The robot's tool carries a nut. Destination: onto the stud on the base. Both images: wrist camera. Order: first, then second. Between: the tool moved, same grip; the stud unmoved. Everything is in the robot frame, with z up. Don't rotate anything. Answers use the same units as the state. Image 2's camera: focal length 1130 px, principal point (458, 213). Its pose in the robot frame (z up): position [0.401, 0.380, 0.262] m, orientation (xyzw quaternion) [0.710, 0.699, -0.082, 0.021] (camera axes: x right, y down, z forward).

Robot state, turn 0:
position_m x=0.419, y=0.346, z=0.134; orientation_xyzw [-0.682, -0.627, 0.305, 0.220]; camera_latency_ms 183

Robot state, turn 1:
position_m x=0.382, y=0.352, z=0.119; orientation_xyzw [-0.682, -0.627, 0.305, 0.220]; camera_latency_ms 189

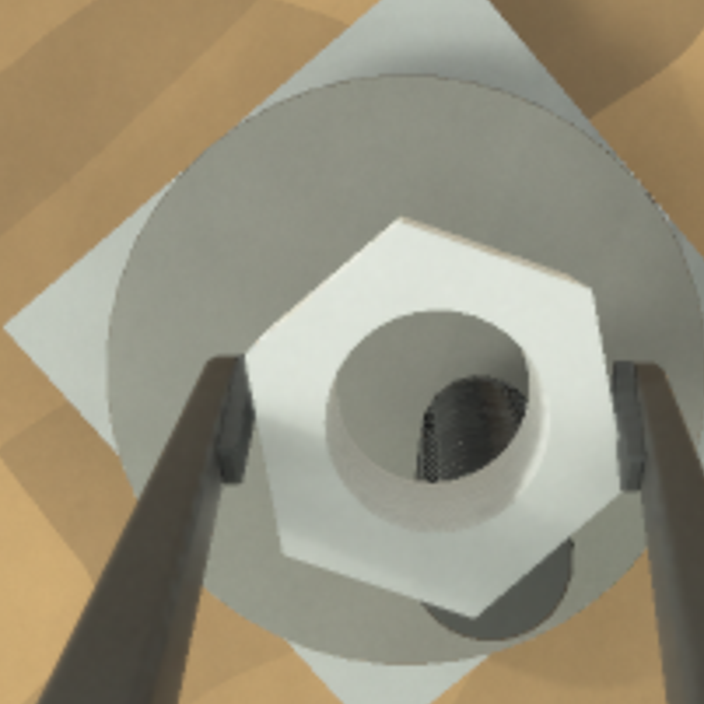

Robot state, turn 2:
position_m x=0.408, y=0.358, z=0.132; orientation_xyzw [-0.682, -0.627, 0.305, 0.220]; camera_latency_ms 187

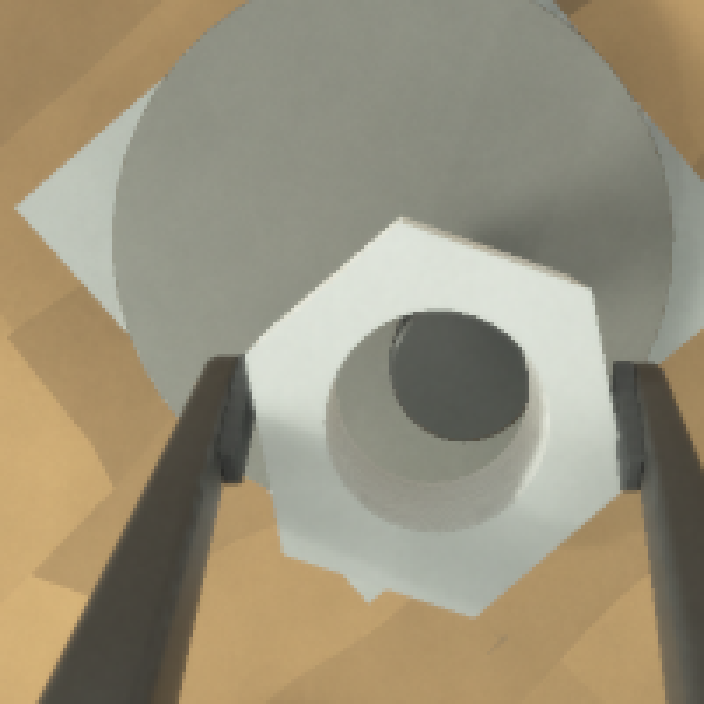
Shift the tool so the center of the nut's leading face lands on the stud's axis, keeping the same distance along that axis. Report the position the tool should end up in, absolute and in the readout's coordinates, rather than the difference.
x=0.413, y=0.362, z=0.130
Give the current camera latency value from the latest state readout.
187 ms
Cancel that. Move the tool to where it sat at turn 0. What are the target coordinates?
x=0.419, y=0.346, z=0.134
